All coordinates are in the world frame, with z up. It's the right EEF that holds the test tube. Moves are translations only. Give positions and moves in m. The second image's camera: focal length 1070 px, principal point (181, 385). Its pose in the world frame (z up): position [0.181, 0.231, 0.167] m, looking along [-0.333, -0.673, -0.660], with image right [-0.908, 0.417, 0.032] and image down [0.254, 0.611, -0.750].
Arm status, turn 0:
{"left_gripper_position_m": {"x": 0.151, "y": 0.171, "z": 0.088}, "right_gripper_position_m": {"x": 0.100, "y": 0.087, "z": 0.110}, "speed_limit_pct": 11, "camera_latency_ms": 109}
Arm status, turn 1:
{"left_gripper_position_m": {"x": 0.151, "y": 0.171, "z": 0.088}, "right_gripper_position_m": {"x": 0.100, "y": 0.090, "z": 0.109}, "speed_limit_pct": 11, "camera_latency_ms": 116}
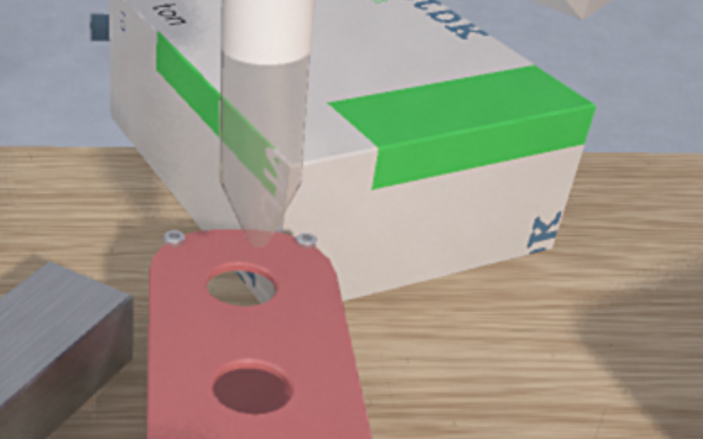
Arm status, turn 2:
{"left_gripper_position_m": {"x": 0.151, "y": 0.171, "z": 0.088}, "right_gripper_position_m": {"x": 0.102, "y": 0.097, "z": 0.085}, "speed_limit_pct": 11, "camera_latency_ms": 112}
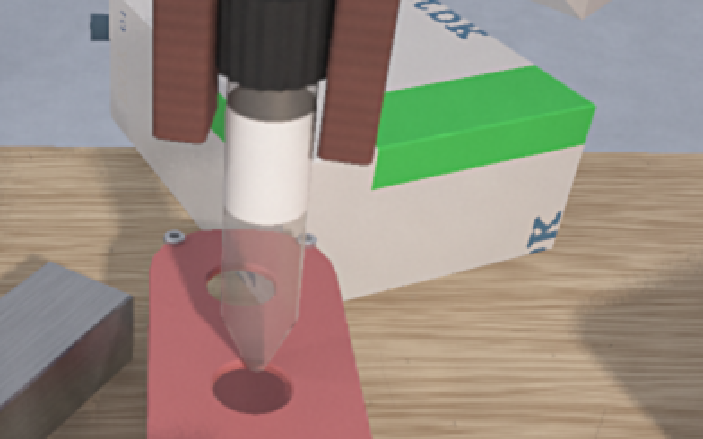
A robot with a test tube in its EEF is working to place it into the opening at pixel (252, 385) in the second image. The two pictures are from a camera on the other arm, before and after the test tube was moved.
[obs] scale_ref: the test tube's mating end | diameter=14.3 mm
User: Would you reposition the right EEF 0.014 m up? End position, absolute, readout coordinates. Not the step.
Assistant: {"x": 0.102, "y": 0.097, "z": 0.099}
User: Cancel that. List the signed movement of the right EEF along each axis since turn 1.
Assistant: {"x": 0.002, "y": 0.007, "z": -0.024}
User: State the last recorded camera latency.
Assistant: 112 ms
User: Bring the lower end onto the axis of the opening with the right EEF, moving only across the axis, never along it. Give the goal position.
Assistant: {"x": 0.105, "y": 0.102, "z": 0.085}
